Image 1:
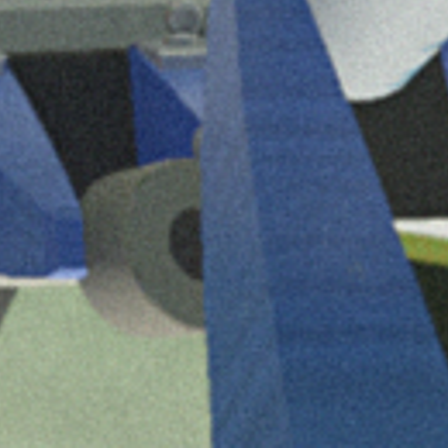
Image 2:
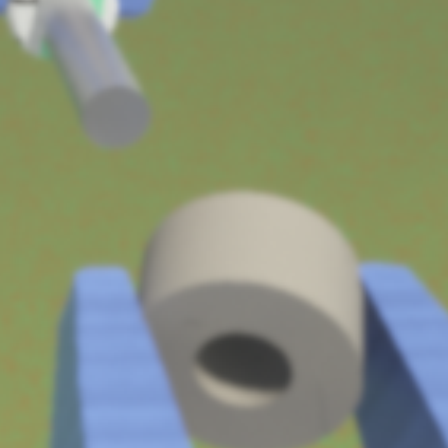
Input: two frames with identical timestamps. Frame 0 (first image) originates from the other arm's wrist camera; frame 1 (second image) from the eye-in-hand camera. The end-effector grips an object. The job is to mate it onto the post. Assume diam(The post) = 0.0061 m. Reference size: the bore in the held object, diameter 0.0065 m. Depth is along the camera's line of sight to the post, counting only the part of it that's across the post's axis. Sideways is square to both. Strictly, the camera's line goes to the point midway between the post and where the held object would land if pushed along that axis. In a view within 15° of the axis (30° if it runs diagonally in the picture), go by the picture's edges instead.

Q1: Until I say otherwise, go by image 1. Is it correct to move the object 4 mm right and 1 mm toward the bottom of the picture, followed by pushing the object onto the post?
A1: No. That move goes the wrong way. Tilt the object's back end 16° right and 11° toward the bottom of the picture, pivoting on its leading end. Shift the object 4 mm left and 1 mm toward the bottom of the picture. Then guide it straight on.

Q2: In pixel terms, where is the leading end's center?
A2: (199, 244)

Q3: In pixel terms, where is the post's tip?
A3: (231, 152)

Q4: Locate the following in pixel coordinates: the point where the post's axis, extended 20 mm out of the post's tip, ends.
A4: (171, 227)

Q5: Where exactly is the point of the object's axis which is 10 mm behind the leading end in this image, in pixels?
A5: (143, 253)

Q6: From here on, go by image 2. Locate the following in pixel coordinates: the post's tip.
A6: (116, 117)

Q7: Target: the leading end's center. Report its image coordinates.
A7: (249, 275)

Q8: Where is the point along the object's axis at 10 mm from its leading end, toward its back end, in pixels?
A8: (243, 365)

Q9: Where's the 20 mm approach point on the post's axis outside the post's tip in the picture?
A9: (168, 222)

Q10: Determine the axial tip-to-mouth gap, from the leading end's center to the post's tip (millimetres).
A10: 27

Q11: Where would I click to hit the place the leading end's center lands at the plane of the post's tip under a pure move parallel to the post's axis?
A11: (165, 125)

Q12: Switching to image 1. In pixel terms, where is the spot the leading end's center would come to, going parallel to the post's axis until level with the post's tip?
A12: (285, 145)
